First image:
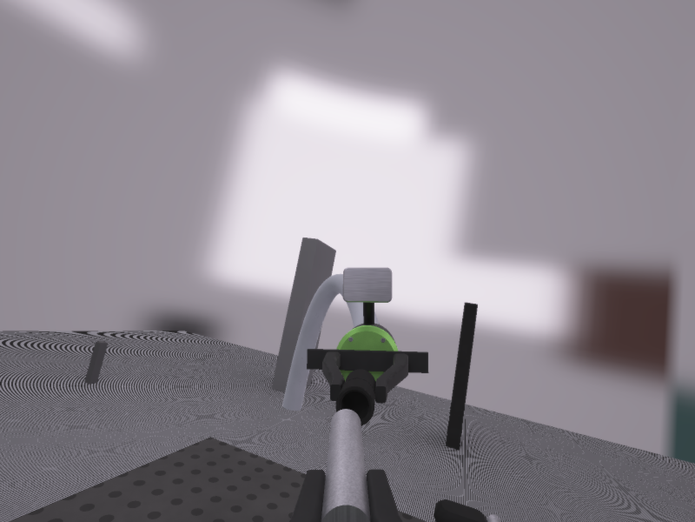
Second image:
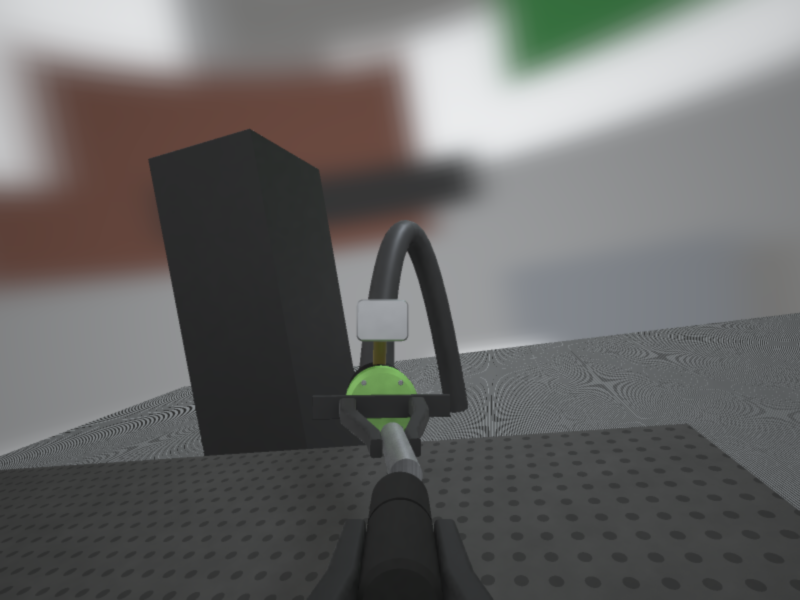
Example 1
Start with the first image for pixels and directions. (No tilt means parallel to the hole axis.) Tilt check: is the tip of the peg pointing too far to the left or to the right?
left

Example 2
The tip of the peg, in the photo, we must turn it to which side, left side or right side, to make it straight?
right

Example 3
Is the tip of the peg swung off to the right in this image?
No.

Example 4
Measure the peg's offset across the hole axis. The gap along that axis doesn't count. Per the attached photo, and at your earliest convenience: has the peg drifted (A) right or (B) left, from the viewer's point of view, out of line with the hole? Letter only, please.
B

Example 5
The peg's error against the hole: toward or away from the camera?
Away

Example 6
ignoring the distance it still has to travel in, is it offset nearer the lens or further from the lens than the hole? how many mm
further from the lens, 2.4 mm

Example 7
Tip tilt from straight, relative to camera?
3° toward the camera.
